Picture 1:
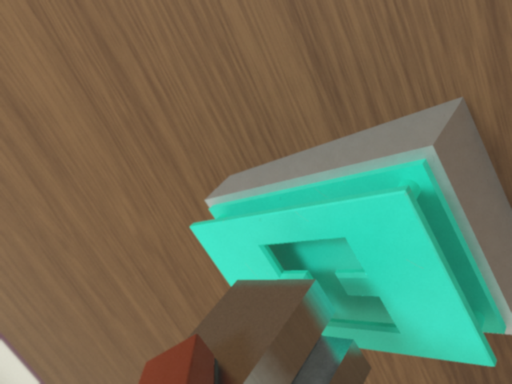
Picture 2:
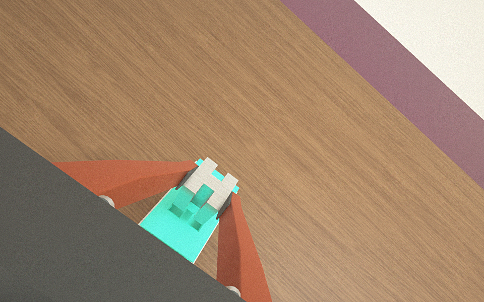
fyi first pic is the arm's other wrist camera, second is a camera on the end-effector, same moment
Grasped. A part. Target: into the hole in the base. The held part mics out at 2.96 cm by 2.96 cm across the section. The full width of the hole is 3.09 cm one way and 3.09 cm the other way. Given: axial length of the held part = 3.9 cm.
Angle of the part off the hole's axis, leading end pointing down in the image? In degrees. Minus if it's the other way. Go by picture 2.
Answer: 0
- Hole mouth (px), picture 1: x=324, y=286
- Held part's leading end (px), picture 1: x=300, y=321
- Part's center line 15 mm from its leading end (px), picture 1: x=270, y=366
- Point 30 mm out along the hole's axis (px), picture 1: x=267, y=371
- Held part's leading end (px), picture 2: x=198, y=200
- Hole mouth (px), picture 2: x=194, y=206
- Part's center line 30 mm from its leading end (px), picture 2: x=208, y=187
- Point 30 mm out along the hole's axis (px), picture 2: x=203, y=194
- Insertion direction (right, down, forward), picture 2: [-0.44, 0.49, 0.75]
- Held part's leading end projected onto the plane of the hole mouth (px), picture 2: x=194, y=205
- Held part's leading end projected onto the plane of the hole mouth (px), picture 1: x=323, y=287
